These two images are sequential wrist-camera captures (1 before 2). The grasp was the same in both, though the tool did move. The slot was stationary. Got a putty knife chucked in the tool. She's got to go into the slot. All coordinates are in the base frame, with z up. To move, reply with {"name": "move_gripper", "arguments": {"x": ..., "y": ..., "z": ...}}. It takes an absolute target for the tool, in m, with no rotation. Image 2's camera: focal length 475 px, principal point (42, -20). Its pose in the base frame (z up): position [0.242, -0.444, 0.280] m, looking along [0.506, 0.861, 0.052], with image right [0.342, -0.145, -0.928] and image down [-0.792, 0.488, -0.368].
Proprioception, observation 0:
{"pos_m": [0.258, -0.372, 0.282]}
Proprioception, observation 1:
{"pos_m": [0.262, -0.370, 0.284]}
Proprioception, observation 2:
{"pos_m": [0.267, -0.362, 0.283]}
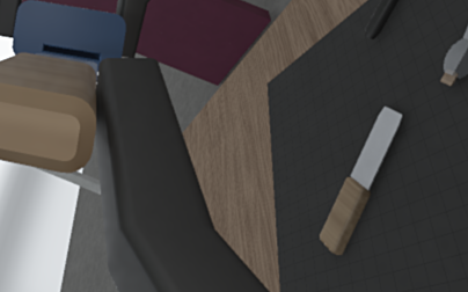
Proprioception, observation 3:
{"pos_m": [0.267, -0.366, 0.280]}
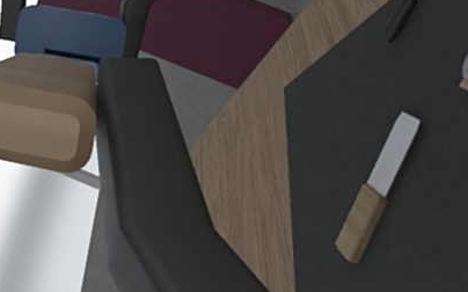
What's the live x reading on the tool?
0.267

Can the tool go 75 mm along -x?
{"name": "move_gripper", "arguments": {"x": 0.192, "y": -0.366, "z": 0.280}}
